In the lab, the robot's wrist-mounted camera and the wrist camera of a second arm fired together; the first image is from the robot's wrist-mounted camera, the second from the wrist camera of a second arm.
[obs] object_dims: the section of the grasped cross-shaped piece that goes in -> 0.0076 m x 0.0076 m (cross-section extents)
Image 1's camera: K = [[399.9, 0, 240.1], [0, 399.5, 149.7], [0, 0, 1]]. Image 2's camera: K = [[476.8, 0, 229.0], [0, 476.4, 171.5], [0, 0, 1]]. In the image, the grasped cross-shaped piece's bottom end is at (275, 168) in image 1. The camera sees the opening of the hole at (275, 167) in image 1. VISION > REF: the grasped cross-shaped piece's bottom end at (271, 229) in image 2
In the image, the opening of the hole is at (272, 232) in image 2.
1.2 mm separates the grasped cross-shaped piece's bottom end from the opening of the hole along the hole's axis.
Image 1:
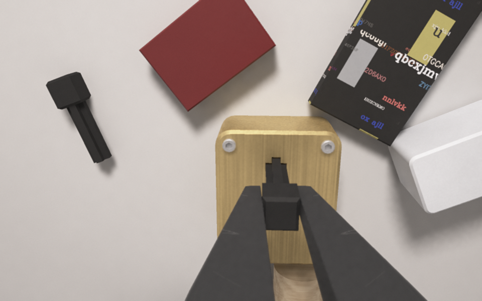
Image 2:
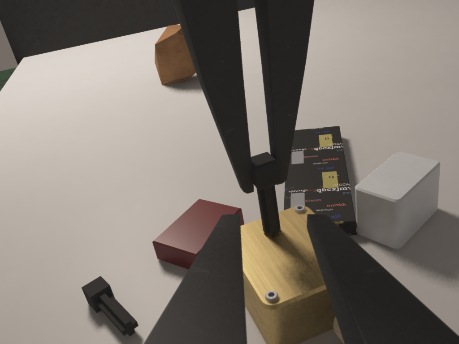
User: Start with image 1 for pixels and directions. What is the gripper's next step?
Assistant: It's lined up and straight, so guide it straight in.
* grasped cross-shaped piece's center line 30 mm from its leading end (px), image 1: (279, 203)
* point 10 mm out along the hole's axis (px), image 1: (276, 177)
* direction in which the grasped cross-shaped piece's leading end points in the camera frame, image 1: [0.04, -0.31, 0.95]
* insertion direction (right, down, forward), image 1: [0.05, -0.31, 0.95]
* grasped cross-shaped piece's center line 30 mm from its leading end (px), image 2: (263, 175)
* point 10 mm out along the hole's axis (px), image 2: (270, 214)
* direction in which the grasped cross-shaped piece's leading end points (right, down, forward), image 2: [0.16, 0.86, 0.49]
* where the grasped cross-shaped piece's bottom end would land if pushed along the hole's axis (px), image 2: (272, 232)
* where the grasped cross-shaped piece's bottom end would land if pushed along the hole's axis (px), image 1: (275, 166)
